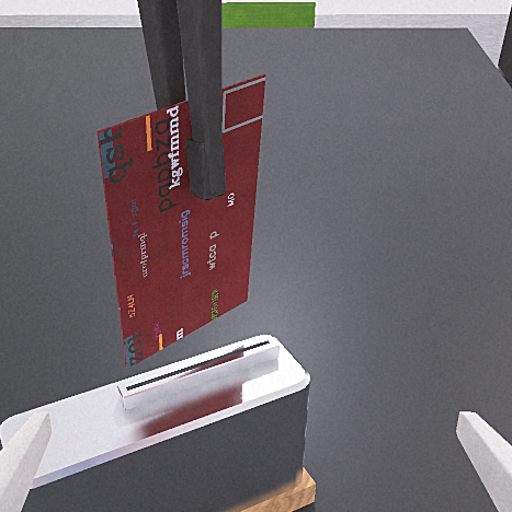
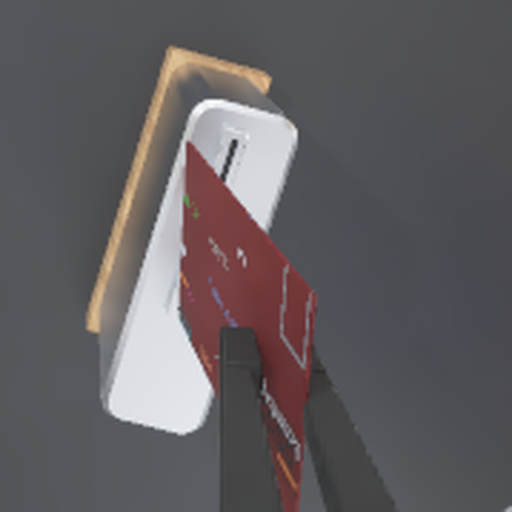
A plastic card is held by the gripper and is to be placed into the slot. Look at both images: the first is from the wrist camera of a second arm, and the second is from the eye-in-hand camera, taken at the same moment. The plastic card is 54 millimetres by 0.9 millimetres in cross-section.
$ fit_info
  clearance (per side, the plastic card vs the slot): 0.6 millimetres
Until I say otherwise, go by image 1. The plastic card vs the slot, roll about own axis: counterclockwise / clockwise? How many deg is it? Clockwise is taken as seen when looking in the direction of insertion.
Counterclockwise, 15°
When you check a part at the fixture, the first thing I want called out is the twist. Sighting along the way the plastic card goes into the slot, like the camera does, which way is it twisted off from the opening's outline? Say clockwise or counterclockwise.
counterclockwise
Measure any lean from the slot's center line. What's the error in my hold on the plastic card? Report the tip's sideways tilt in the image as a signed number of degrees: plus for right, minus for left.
-3°
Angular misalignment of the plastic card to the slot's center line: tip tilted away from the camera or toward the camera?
Away
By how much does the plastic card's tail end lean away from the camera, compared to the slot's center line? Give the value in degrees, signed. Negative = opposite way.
-8
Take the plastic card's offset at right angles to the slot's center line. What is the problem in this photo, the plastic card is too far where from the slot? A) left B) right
A
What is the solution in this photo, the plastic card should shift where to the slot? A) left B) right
B
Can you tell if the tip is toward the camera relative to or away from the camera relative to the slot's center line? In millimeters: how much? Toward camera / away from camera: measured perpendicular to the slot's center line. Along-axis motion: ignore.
Away, 7.9 mm
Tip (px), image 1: [189, 332]
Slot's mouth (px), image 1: [200, 364]
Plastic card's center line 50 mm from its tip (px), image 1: [188, 216]
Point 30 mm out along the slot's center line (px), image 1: [196, 294]
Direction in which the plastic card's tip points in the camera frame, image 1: [-0.03, 0.70, 0.71]
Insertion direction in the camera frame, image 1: [0.03, 0.79, 0.61]
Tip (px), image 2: [183, 230]
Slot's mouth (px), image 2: [207, 226]
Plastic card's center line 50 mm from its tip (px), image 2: [240, 324]
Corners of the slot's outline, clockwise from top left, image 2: [231, 139], [238, 141], [184, 309], [177, 308]
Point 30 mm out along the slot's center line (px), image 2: [224, 271]
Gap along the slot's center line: 8.4 mm
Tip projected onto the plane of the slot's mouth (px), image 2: [180, 219]
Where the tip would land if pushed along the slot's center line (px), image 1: [191, 350]
